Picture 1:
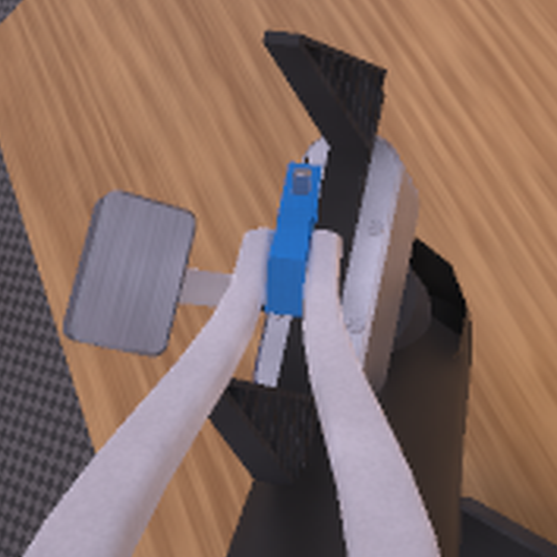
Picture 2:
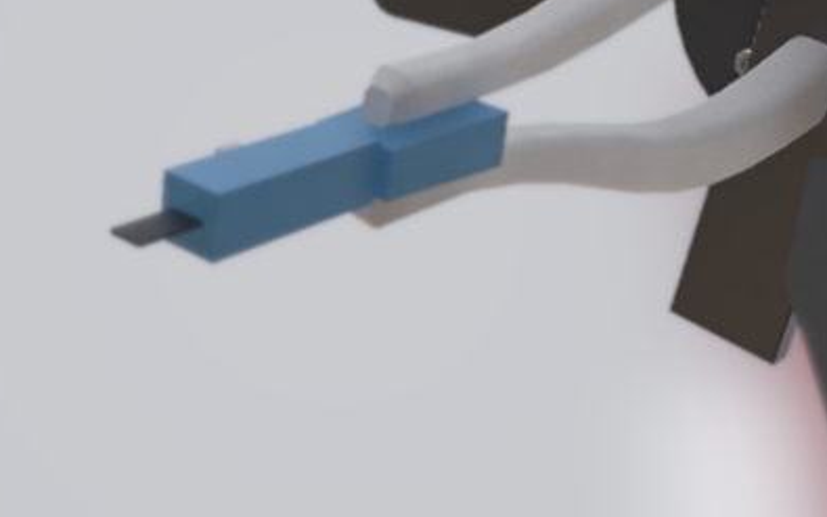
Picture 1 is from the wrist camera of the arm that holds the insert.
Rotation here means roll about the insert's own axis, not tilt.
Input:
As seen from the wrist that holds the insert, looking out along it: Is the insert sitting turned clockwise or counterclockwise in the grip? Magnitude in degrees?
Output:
clockwise, 5 degrees

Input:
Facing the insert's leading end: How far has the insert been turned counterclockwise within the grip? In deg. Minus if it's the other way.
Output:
5
